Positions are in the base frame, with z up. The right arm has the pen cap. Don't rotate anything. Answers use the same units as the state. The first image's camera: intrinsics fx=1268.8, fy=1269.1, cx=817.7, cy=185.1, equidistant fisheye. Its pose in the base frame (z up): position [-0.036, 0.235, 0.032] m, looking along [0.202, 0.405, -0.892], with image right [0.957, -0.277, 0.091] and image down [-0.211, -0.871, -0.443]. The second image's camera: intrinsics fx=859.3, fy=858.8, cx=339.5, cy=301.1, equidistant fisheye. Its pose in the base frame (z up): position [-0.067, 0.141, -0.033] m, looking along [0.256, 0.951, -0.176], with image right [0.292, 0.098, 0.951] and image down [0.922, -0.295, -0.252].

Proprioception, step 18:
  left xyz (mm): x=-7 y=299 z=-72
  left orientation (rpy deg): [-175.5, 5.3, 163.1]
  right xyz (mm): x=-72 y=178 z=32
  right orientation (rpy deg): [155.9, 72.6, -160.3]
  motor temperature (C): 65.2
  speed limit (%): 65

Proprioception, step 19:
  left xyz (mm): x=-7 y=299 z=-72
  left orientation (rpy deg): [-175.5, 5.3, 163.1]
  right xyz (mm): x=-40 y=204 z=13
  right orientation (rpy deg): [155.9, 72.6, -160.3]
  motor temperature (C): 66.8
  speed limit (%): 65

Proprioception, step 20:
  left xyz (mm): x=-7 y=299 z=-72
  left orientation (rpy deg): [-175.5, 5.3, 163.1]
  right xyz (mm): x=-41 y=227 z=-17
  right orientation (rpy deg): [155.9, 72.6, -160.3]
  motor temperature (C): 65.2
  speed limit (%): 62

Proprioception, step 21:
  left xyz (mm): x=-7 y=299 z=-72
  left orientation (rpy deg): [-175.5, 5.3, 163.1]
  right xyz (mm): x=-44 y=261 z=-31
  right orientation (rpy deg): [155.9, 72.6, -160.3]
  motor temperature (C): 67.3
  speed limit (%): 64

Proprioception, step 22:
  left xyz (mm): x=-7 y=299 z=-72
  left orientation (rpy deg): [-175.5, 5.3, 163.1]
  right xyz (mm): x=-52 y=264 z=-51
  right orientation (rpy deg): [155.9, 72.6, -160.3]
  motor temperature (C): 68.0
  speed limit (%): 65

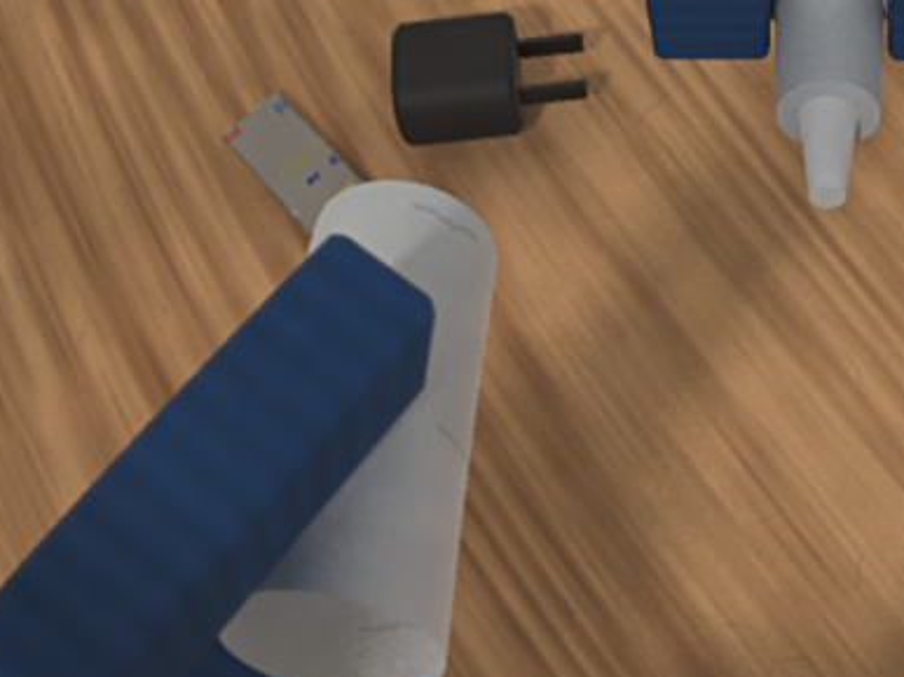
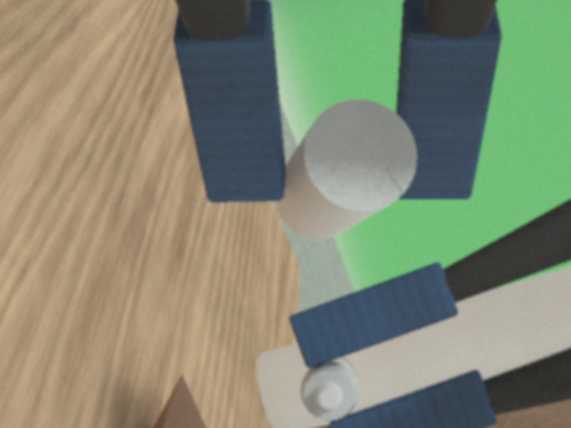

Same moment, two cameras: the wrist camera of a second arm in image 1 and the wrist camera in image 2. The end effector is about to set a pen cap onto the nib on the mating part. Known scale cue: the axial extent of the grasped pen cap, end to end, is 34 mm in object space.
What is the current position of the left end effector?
x=-7 y=299 z=-72
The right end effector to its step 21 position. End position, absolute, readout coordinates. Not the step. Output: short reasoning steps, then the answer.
Now at x=-52 y=264 z=-51
Move by x=8 y=-3 z=20
x: -52 + 8 = -44
y: 264 - 3 = 261
z: -51 + 20 = -31
Answer: x=-44 y=261 z=-31
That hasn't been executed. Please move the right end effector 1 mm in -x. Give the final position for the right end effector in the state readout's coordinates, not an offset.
x=-53 y=264 z=-51
